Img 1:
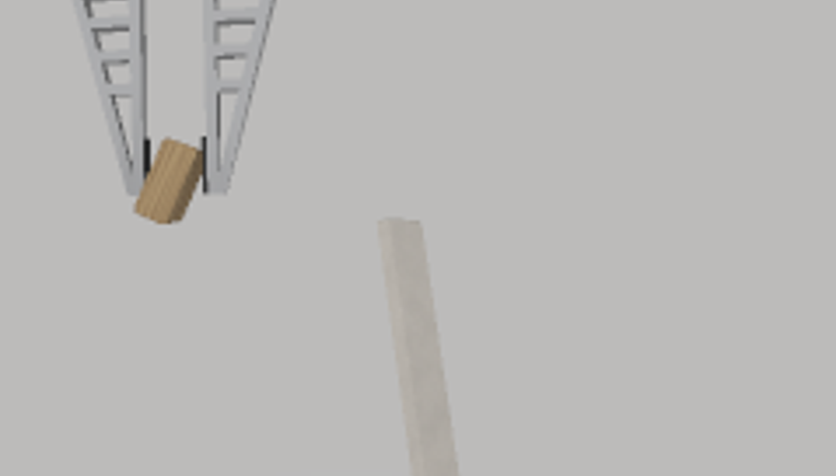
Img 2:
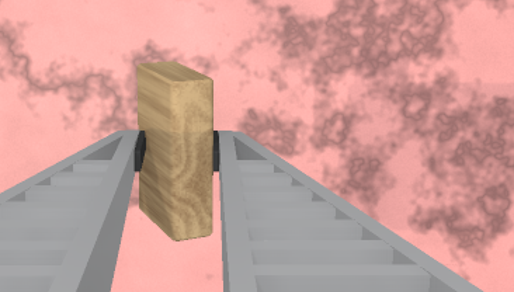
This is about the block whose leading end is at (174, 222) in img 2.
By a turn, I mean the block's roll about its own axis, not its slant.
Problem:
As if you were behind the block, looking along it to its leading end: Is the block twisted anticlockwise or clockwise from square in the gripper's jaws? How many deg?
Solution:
23.5 degrees anticlockwise
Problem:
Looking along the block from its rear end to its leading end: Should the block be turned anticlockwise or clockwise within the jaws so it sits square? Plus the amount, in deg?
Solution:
23.5 degrees clockwise
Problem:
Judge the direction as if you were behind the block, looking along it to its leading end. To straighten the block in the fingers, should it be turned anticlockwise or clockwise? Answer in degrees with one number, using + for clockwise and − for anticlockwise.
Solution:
23.5
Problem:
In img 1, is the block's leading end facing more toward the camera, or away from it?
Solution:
toward
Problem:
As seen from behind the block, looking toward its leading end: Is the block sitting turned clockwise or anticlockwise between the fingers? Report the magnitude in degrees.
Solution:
23.5 degrees anticlockwise
